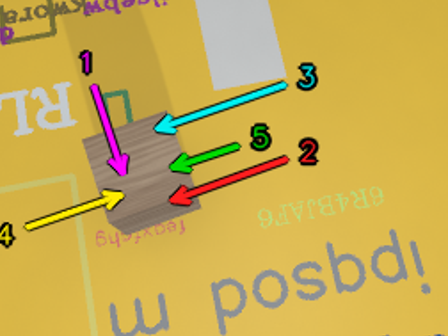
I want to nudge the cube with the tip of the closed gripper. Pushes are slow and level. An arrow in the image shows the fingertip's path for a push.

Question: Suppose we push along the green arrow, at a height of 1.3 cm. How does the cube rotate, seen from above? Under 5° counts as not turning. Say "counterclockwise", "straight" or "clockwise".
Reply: straight

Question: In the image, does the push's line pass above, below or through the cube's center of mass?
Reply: Through it

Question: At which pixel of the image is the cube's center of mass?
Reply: (145, 176)

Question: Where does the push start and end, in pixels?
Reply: From (236, 146) to (173, 167)
